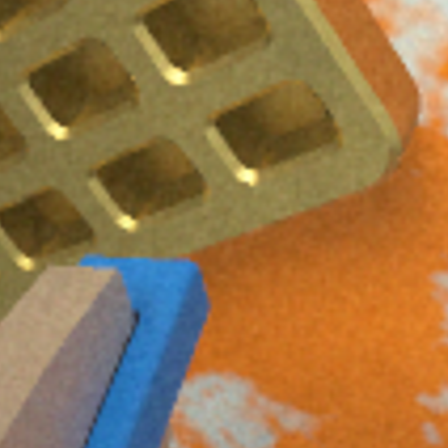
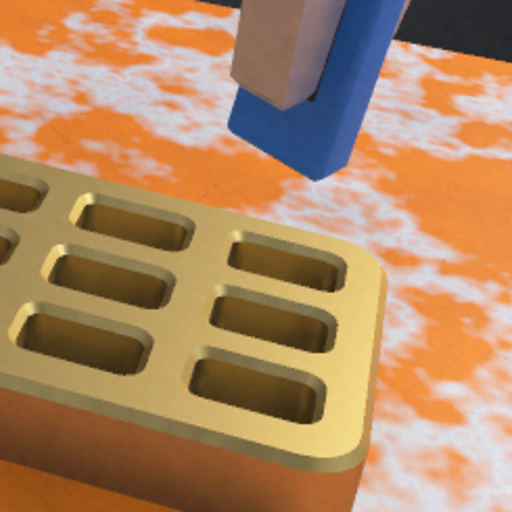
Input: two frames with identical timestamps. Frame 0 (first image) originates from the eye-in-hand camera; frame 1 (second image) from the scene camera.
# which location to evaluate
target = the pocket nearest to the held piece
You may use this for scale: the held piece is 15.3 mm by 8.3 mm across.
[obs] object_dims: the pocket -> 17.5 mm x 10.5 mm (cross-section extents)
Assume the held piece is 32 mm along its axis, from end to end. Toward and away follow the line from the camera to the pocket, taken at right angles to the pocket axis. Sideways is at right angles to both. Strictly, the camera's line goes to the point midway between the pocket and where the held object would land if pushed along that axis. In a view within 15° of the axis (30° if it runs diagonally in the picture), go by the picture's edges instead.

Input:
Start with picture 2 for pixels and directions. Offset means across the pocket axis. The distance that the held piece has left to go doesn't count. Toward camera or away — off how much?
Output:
2.9 mm away from the camera.
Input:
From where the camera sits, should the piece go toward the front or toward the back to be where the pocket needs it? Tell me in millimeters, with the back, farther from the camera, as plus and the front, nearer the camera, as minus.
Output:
-2.9 mm
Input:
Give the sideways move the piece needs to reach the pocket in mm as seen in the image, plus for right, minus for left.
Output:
+3.2 mm
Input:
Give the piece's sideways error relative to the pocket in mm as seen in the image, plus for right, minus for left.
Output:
-3.2 mm
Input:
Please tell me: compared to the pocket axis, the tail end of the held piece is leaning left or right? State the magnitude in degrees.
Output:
Right, 4.5°
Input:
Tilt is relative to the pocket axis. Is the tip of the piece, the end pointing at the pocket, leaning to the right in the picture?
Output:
No
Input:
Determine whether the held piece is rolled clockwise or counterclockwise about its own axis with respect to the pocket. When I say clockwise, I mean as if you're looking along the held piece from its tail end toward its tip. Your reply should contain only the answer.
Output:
Clockwise
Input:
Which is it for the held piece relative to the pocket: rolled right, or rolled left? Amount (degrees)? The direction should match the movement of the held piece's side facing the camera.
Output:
Left, 26.0°
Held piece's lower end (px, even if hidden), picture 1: (147, 281)
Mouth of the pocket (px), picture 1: (272, 133)
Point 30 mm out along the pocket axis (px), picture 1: (194, 267)
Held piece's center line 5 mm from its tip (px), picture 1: (135, 308)
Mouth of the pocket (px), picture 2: (254, 384)
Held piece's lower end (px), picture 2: (285, 149)
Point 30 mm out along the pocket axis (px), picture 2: (299, 196)
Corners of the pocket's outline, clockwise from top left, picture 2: (199, 347), (320, 380), (312, 422), (186, 388)
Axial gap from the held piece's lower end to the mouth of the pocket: 34.8 mm
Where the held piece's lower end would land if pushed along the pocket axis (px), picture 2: (234, 366)
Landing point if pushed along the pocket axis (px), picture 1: (243, 124)
